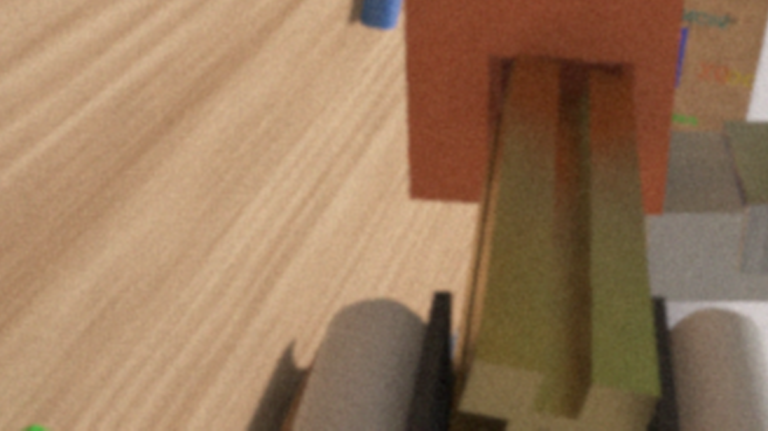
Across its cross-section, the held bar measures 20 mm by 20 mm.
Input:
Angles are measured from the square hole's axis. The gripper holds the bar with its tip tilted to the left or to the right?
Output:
The tip is tilted to the left.
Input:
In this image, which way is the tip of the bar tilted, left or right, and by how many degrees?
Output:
Left, 2 degrees
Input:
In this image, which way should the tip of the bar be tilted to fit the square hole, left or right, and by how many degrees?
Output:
Right, 2 degrees
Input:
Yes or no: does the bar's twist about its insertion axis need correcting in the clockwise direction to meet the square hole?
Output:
No
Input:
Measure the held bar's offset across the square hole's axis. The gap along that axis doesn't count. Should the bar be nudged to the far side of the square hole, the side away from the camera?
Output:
Yes
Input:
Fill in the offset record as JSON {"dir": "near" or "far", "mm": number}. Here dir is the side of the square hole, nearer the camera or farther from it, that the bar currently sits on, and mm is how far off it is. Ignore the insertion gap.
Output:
{"dir": "near", "mm": 2.3}
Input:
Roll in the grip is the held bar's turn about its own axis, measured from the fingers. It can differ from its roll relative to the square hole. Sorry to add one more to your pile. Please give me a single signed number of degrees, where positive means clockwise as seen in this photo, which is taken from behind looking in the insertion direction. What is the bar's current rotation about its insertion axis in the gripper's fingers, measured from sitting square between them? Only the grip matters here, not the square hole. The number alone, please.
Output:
13
